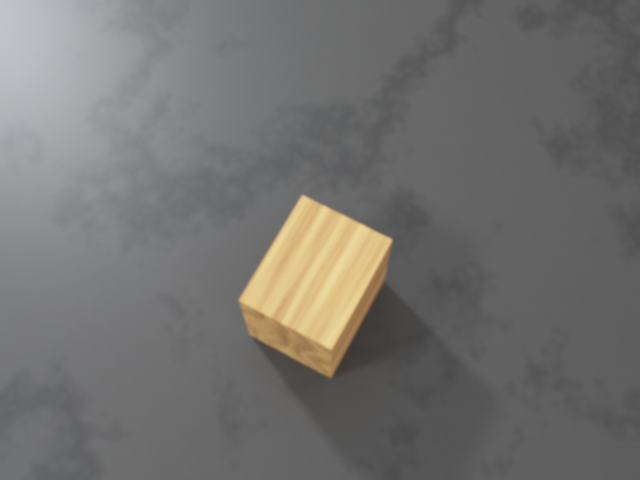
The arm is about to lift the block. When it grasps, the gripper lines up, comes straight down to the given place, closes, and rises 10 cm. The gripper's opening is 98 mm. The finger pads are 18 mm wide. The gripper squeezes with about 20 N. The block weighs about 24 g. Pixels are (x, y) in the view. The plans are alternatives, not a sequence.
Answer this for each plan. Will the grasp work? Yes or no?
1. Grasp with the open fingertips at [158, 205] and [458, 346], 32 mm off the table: Yes
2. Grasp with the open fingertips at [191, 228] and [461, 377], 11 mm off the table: Yes
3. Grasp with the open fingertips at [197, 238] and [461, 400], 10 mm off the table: Yes
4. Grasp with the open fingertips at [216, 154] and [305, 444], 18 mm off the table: No
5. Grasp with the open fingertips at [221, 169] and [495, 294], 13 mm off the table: Yes
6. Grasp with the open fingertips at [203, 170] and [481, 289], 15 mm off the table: Yes
